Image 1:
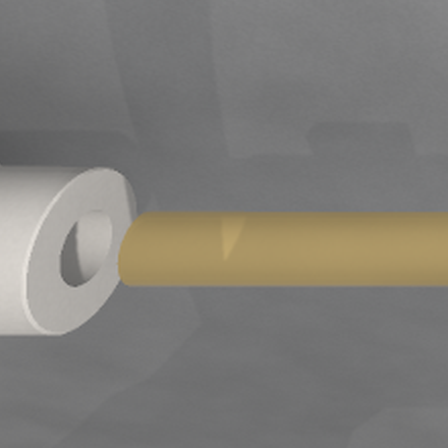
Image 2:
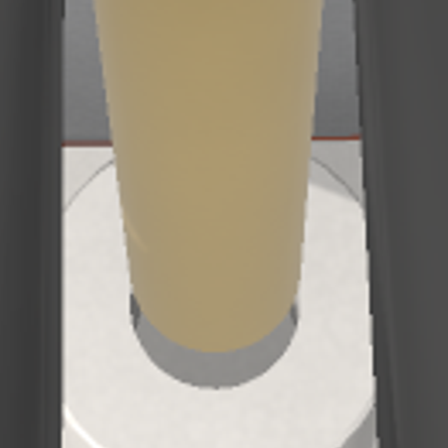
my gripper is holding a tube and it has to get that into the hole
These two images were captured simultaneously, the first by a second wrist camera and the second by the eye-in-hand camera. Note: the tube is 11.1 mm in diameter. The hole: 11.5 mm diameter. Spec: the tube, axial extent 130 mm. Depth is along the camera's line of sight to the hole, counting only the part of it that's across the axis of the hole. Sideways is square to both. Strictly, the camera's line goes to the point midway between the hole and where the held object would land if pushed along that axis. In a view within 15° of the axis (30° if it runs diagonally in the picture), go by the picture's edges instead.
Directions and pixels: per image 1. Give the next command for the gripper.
It's lined up and straight, so slide it straight in.
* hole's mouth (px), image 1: (87, 247)
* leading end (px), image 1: (141, 247)
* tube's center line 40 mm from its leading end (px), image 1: (384, 248)
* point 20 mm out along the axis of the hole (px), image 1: (208, 247)
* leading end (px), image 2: (215, 265)
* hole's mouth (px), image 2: (214, 302)
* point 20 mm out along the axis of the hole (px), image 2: (213, 214)
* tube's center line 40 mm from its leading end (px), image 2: (209, 39)
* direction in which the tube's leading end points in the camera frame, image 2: [0.02, 0.50, 0.87]
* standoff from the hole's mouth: 8.9 mm
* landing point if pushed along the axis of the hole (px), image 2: (215, 303)
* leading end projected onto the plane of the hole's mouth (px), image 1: (87, 247)
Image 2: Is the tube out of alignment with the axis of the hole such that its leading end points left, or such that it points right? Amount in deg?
0 degrees
